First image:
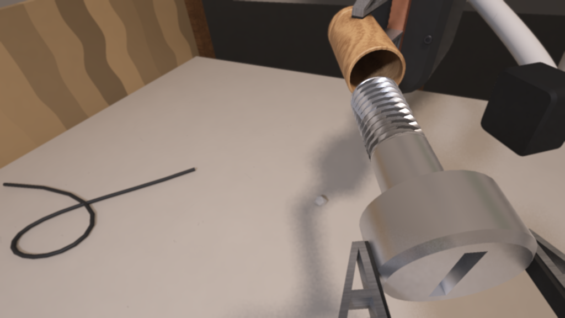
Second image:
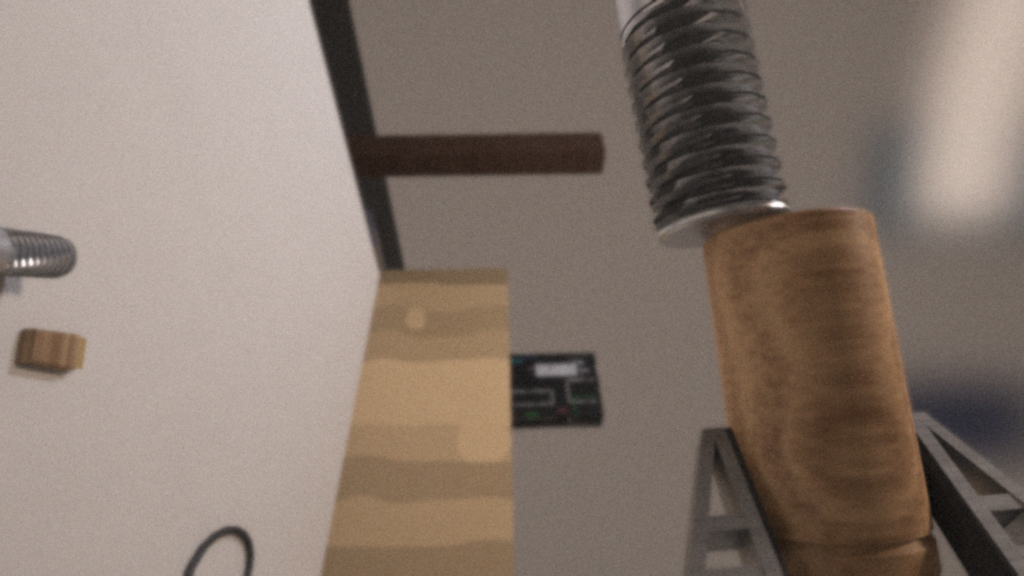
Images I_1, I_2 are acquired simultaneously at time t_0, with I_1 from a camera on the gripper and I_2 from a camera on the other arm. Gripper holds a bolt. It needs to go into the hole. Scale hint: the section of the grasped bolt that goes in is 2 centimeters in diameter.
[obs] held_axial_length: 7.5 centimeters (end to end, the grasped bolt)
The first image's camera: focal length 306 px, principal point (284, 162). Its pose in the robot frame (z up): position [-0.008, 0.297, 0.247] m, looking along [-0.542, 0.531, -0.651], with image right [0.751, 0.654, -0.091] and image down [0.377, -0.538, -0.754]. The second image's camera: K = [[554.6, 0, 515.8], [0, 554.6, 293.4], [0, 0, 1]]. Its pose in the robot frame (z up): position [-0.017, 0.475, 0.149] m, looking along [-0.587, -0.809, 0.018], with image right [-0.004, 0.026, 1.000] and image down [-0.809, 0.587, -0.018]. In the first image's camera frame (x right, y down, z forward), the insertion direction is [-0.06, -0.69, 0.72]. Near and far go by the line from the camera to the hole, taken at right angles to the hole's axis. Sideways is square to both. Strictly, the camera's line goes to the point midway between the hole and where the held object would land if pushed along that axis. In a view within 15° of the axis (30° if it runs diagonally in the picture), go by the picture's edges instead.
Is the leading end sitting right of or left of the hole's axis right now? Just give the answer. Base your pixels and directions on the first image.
left

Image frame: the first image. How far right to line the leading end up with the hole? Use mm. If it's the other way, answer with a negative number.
+4.5

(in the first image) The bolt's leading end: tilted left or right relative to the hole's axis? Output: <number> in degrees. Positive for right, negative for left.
+2

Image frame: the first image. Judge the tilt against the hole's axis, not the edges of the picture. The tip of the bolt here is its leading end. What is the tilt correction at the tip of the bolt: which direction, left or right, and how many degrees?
Left, 2°

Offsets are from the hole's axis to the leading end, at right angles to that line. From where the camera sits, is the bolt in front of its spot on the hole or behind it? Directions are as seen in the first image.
behind

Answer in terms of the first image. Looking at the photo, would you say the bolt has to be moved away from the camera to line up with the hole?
No

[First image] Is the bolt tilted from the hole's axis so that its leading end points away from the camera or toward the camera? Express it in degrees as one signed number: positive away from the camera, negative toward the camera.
-3

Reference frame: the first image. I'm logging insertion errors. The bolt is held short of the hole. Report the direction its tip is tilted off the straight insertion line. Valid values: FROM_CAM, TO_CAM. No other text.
TO_CAM
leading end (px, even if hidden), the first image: (373, 96)
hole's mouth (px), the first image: (375, 75)
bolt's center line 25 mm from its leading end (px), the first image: (391, 137)
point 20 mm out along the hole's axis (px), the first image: (391, 103)
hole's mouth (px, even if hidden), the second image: (782, 232)
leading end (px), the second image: (722, 231)
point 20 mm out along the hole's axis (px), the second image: (762, 109)
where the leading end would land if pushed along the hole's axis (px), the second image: (723, 236)
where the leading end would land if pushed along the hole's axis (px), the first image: (372, 95)
